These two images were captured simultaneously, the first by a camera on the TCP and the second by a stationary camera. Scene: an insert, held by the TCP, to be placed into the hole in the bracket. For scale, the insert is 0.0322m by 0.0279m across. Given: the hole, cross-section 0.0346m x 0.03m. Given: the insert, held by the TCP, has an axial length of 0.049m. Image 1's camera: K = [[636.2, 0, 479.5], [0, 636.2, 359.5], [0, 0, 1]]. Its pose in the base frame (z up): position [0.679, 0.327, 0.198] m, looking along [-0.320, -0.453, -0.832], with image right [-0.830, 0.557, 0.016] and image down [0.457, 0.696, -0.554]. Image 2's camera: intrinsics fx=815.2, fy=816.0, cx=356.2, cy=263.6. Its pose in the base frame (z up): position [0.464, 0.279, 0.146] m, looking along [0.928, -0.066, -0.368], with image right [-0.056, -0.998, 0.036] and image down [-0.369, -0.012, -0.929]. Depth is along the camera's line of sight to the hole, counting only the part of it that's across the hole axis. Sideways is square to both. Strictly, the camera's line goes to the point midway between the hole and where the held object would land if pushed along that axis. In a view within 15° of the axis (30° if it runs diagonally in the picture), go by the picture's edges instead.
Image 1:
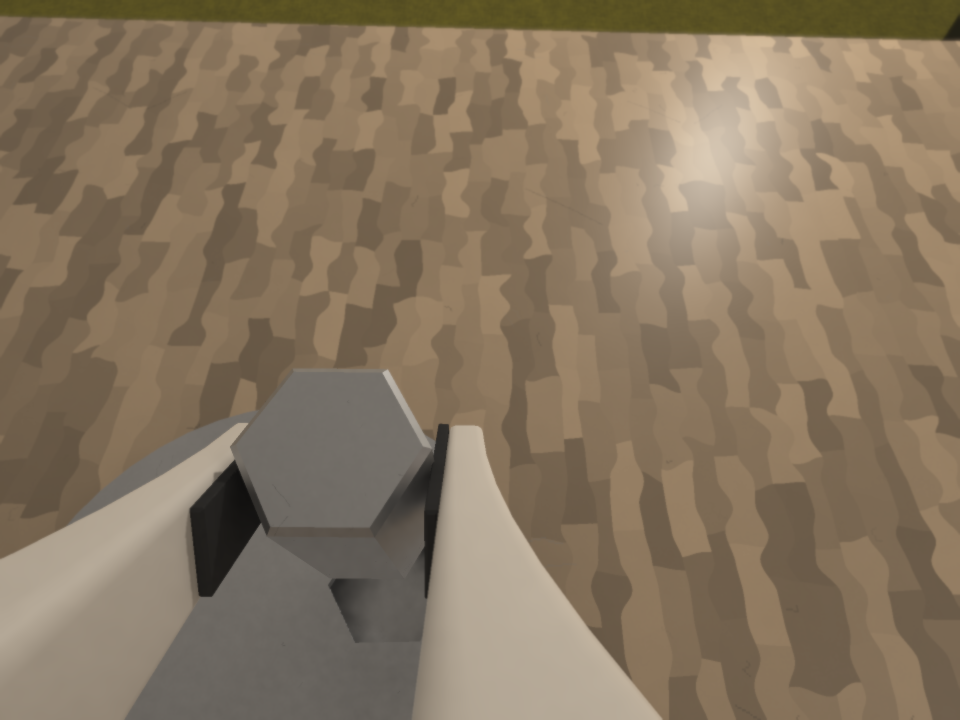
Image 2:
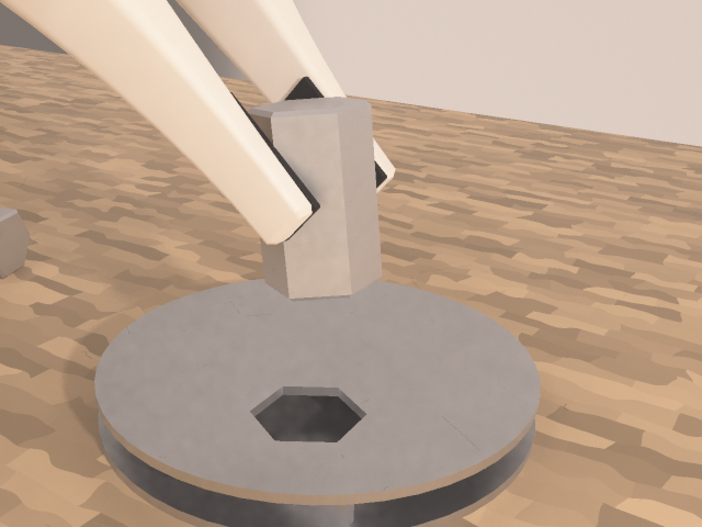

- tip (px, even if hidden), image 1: [373, 514]
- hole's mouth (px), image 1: [390, 584]
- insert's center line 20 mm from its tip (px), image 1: [358, 492]
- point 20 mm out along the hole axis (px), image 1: [382, 563]
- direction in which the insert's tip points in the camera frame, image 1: [-0.01, 0.44, 0.90]
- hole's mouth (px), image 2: [308, 412]
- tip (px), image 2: [323, 283]
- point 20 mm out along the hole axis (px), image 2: [309, 352]
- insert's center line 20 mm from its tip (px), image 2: [317, 212]
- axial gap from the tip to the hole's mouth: 42.5 mm
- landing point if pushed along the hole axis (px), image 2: [320, 417]
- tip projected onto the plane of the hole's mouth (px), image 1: [391, 567]

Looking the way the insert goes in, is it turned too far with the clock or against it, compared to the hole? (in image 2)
With it

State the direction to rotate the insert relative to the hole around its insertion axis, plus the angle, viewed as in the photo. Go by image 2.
counterclockwise, 2°

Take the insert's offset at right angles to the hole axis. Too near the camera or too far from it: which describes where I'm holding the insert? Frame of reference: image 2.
Too near the camera.

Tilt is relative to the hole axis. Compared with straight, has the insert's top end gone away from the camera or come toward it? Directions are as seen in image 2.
Away

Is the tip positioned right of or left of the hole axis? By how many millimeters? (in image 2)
right, 3.7 mm

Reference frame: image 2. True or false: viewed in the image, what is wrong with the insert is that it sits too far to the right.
True

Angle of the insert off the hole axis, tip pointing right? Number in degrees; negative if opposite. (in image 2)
6

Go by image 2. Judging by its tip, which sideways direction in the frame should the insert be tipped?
Left
